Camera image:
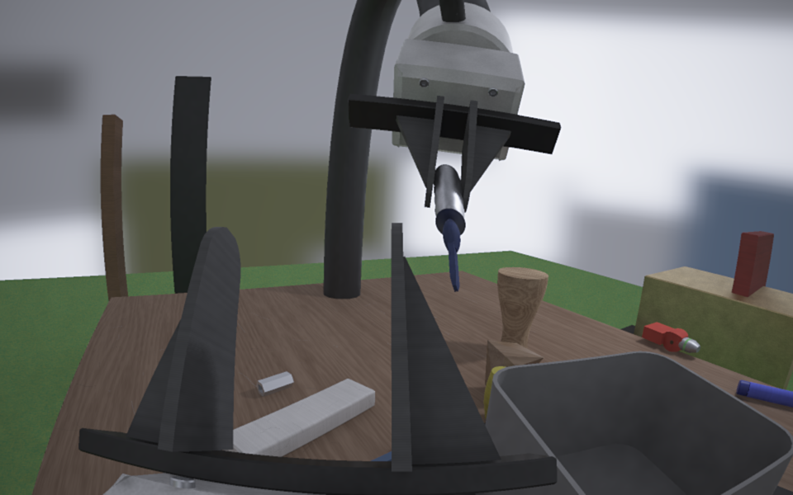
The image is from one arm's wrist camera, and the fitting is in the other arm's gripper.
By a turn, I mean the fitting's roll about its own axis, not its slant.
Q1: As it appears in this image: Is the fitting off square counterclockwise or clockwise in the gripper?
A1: Counterclockwise
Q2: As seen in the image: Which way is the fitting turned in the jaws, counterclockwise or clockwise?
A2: Counterclockwise
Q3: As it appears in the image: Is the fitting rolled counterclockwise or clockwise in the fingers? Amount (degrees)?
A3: Counterclockwise, 19°
